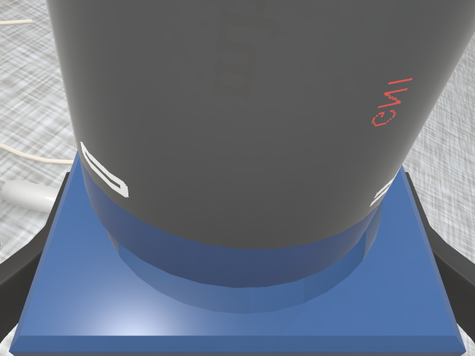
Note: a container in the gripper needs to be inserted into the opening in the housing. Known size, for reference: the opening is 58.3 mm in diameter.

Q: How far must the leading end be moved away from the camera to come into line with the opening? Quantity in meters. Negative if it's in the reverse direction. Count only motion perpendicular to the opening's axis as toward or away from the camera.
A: 0.0032
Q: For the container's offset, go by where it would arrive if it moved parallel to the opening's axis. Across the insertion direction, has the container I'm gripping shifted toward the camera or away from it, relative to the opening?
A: It has shifted toward the camera.
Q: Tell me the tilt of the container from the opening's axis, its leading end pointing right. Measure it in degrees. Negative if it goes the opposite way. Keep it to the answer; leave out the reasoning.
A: -7
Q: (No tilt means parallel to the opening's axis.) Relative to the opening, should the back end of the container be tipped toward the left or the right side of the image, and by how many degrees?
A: Toward the left side, 7 degrees
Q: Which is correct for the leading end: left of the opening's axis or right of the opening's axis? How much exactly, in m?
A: left, 0.0019 m
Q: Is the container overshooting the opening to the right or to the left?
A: left
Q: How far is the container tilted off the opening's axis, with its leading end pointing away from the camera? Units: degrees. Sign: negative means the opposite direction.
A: -5
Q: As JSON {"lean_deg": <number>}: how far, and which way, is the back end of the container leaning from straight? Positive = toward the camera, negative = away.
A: {"lean_deg": -5}
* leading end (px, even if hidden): (232, 168)
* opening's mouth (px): (242, 179)
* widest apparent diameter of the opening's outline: 279 px
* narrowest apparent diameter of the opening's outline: 219 px
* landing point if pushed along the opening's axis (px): (232, 191)
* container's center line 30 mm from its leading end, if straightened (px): (230, 24)
